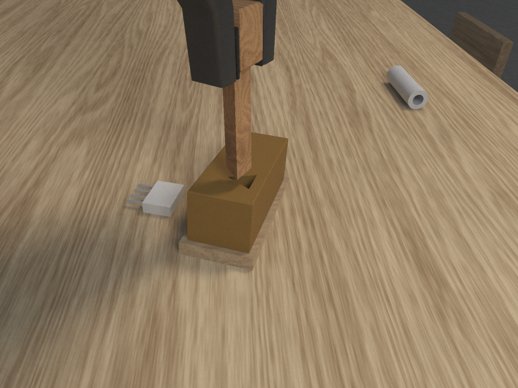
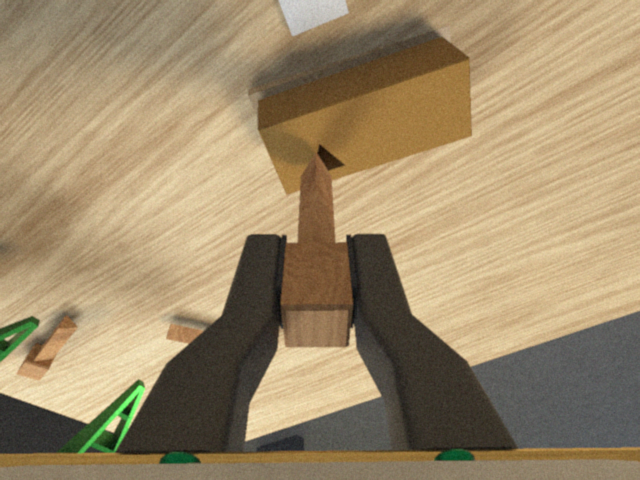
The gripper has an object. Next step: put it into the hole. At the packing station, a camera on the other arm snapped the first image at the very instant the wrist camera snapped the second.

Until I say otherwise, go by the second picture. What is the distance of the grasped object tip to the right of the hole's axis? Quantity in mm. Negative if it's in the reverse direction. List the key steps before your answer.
Leading end at [316, 167], hole at [325, 162]
Gap along the axis ≈ 5.5 mm
Pushed straight in, it lands at [314, 160]
Its miss has a component of 10.2 px to the left
Scale that way ≈ 2.66 px/mm
Offset = 10.2 / 2.66 = 3.8 mm
Final answer: -3.8
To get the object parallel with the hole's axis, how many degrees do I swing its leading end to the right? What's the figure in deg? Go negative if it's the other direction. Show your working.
Leading end at [316, 167]
50 mm back along its center line: [316, 262]
If it were straight, that would be at [335, 264]
The difference has a component of 18.0 px to the left
At about 3.72 px/mm, that's 18.0 / 3.72 = 4.8 mm
Its tail end leans asin(4.8 / 50) = 6° that way, so its leading end points to the right
Final answer: -6
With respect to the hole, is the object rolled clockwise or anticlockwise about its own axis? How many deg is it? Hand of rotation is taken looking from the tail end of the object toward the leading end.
17° clockwise
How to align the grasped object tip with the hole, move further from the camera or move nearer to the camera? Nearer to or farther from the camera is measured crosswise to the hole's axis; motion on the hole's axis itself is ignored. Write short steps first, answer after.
The second picture: leading end at [316, 167], hole at [325, 162]
The first picture: leading end at [238, 172], hole at [244, 180]
Let g be the gap along the axis, d the offset away from the second picture's camera, and s the offset to the right in the second picture
s ≈ -3.8 mm
In the second picture it looks 1.2 mm out along the axis: 0.51 g + 0.86 d + 0.02 s = 1.2
In the first picture it looks 3.4 mm out along the axis: 0.87 g - 0.17 d + 0.46 s = 3.4
Solving: g = 5.6 mm, d = -1.8 mm
Final answer: Further
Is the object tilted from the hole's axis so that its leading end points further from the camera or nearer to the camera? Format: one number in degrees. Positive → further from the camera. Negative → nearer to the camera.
+2
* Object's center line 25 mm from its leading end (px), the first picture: [236, 121]
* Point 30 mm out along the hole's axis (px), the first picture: [248, 119]
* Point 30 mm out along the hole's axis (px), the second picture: [336, 209]
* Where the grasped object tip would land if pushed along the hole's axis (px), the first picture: [237, 182]
